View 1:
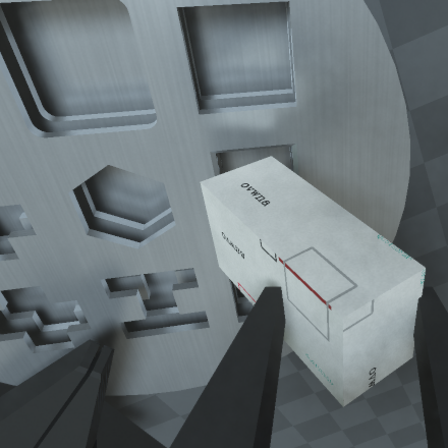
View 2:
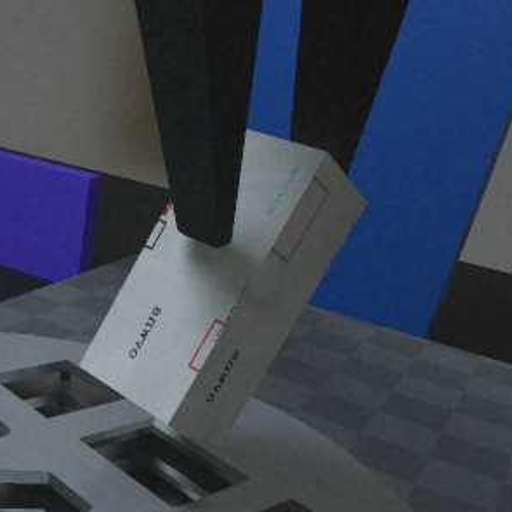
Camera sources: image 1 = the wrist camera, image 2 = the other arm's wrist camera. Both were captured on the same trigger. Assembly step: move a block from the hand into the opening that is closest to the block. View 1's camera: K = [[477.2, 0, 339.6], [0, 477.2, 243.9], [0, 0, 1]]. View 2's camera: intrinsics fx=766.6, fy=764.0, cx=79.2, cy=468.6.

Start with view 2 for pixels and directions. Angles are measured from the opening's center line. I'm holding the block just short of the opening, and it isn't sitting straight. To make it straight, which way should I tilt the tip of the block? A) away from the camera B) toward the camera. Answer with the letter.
A

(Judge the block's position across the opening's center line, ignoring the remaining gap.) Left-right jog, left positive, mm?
-8.0 mm

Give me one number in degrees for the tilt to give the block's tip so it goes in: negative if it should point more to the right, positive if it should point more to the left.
-18.9°

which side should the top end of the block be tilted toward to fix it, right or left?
left

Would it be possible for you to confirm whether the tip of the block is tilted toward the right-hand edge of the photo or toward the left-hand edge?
It is tilted toward the left-hand edge.

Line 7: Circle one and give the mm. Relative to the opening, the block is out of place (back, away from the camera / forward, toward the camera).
Forward, toward the camera, 2.3 mm

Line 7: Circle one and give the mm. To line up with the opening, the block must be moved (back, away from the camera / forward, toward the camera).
Back, away from the camera, 2.3 mm
